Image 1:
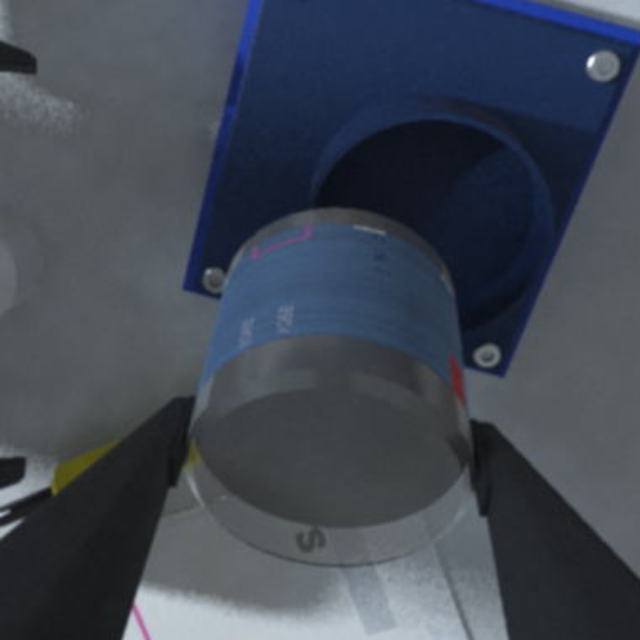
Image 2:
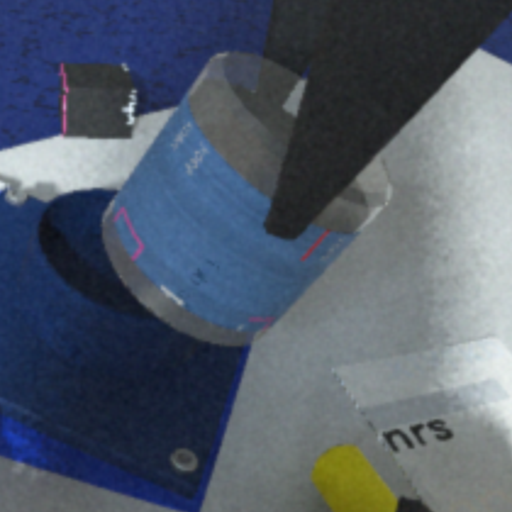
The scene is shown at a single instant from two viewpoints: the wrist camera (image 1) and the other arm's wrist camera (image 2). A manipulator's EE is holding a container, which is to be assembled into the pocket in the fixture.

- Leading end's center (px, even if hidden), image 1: [337, 298]
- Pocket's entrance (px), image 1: [426, 234]
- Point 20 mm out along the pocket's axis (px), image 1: [434, 272]
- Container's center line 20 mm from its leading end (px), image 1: [333, 365]
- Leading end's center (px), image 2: [185, 271]
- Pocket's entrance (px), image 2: [132, 248]
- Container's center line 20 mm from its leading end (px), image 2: [234, 211]
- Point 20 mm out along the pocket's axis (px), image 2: [156, 186]
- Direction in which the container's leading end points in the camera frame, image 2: [-0.48, 0.63, 0.62]
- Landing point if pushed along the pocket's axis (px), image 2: [170, 305]
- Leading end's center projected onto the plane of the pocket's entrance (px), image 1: [339, 277]
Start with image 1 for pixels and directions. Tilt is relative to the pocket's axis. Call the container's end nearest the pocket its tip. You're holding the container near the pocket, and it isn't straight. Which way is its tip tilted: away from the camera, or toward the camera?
toward
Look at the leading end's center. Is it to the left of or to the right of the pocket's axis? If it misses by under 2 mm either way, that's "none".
Left
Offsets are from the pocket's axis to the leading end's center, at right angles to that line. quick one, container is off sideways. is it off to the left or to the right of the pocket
to the left
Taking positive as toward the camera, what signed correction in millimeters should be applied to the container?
+9 mm
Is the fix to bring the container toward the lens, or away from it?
Toward the lens, 9 mm.
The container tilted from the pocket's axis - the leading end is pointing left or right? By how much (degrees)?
2 degrees right
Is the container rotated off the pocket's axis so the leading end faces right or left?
Right
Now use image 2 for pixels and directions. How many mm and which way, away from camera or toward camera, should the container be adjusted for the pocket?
16 mm away from the camera.
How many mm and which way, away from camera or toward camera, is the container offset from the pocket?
16 mm toward the camera.
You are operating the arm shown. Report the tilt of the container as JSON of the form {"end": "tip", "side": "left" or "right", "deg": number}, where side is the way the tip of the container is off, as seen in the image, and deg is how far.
{"end": "tip", "side": "left", "deg": 13}
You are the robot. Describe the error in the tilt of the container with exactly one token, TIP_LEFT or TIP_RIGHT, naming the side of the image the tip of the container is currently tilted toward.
TIP_LEFT
